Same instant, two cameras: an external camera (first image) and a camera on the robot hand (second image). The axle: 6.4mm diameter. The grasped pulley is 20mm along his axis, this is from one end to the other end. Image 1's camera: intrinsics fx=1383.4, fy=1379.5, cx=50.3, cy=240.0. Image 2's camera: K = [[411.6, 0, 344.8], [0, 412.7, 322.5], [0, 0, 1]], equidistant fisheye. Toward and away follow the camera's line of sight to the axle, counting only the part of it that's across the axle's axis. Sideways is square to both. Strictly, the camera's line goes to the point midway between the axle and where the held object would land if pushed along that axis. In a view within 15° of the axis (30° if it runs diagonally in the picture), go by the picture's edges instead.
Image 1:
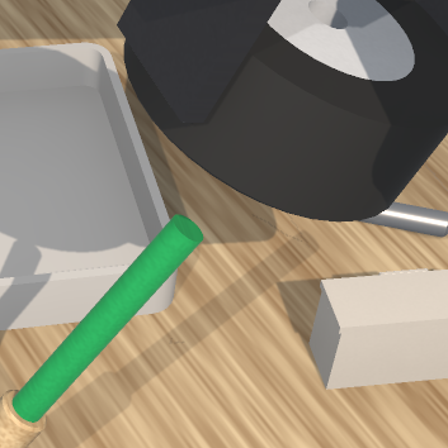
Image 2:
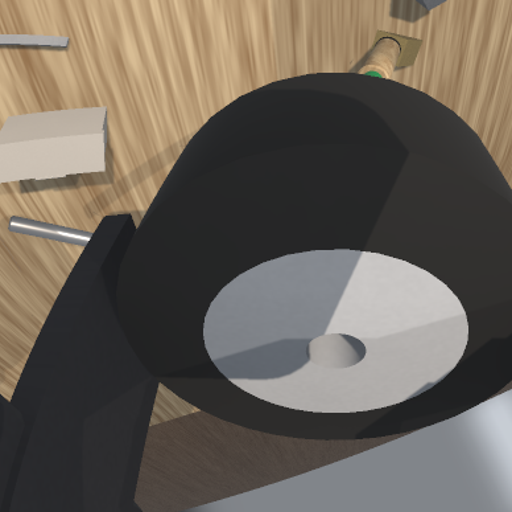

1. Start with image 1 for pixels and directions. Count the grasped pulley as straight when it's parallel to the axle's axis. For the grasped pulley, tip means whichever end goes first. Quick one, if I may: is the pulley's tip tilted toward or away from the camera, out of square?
Away

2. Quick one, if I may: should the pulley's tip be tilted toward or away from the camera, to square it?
Toward
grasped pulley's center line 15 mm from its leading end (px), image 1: (311, 39)
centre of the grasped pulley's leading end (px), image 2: (335, 239)
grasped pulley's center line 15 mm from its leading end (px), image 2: (335, 319)
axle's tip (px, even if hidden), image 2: (339, 152)
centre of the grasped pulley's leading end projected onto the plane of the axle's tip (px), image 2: (361, 160)
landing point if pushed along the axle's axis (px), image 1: (168, 219)
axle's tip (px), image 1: (188, 228)
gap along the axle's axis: 25.0 mm

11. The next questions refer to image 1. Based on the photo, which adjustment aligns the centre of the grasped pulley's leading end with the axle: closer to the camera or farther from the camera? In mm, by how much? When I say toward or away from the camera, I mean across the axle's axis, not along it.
farther, 2.6 mm
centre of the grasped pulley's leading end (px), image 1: (262, 112)

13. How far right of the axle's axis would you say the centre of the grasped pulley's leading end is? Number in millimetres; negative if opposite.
-3.5

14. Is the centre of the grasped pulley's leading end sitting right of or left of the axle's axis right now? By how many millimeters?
left, 3.5 mm

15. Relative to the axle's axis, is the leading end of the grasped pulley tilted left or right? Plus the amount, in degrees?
right, 7°
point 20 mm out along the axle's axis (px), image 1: (263, 144)
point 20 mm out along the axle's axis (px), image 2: (315, 209)

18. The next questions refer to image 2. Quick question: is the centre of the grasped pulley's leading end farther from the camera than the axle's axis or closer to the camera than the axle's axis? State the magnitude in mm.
farther, 0.1 mm
